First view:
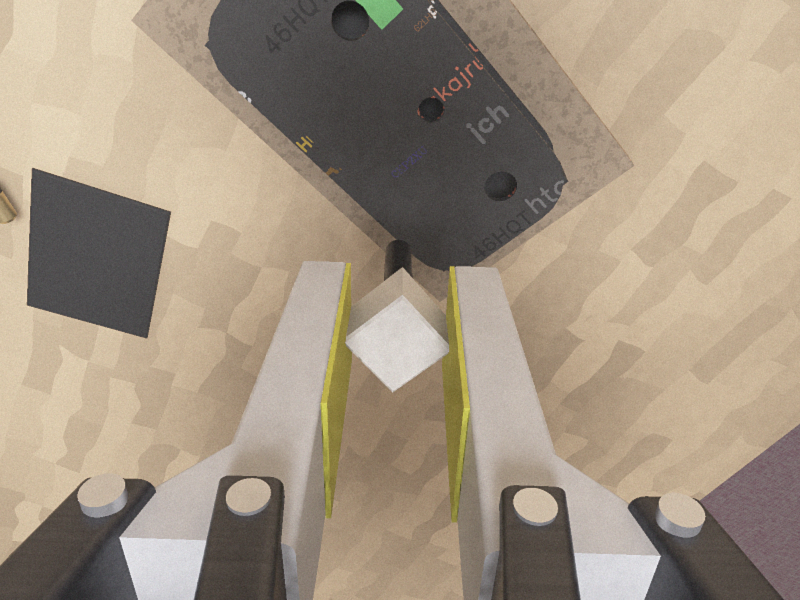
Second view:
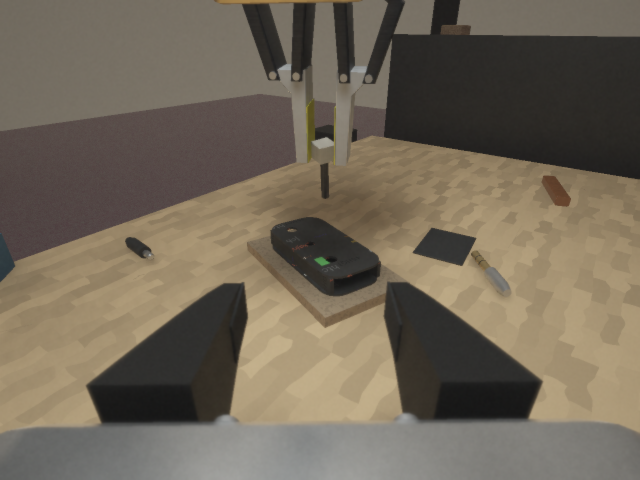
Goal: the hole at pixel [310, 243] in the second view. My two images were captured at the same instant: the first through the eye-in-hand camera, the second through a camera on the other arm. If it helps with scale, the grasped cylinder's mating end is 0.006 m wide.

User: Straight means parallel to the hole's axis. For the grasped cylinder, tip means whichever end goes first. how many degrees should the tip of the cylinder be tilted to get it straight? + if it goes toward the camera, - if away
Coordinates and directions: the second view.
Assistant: +11°
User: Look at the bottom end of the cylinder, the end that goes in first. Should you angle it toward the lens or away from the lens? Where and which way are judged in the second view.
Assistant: toward
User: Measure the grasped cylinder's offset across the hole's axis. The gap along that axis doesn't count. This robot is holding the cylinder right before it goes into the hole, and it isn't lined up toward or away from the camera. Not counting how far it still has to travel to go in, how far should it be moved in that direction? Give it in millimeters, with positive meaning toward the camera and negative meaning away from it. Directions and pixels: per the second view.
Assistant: +20.8 mm
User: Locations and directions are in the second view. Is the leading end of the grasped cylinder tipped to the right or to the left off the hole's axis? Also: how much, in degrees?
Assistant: Right, 3°
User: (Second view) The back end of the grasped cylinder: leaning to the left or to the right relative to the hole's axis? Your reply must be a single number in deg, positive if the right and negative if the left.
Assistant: -3
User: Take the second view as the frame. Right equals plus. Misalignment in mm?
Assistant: 11.3 mm
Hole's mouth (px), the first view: [431, 110]
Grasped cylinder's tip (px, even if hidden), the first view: [398, 250]
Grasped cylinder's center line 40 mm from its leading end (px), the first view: [397, 333]
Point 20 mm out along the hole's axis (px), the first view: [433, 143]
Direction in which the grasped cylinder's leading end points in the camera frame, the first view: [0.00, -0.44, 0.90]
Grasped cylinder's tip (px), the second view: [325, 197]
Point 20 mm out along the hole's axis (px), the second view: [310, 219]
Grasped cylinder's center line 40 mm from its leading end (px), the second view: [323, 148]
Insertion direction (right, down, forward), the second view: [-0.01, 0.88, 0.48]
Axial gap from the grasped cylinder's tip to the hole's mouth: 29.2 mm
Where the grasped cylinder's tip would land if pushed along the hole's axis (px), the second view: [324, 231]
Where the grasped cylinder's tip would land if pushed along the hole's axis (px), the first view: [400, 191]
